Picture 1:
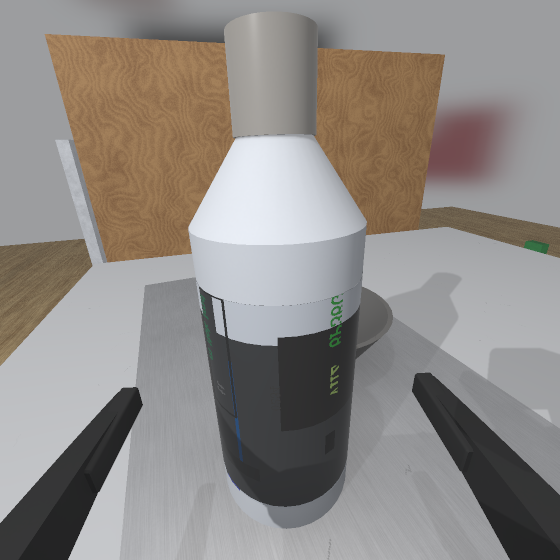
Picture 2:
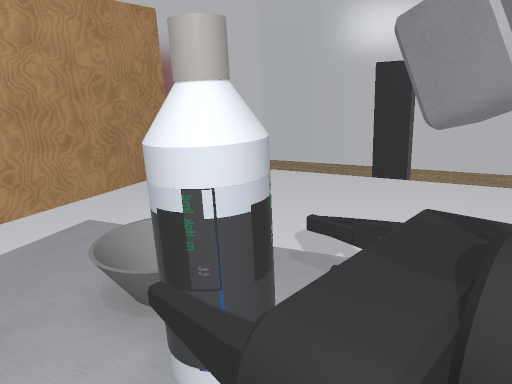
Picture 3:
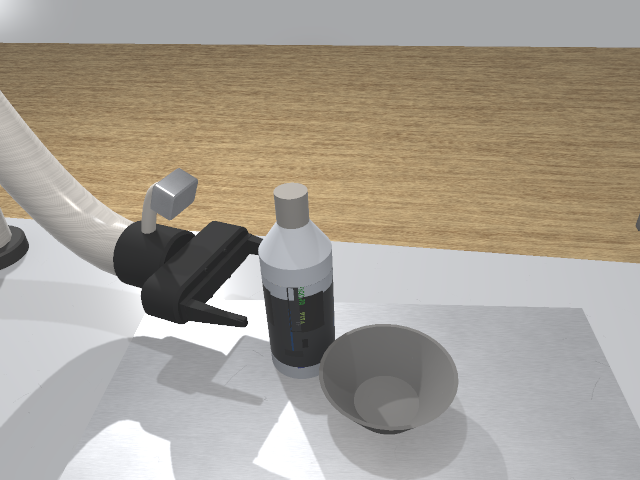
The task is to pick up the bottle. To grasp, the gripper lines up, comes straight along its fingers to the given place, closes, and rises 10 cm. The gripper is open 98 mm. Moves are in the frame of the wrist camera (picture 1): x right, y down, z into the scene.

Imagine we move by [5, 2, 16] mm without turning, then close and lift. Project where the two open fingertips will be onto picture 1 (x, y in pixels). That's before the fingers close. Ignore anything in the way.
[171, 385] and [408, 373]

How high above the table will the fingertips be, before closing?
69 mm

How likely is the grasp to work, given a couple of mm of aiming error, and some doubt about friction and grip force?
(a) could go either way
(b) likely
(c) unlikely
a
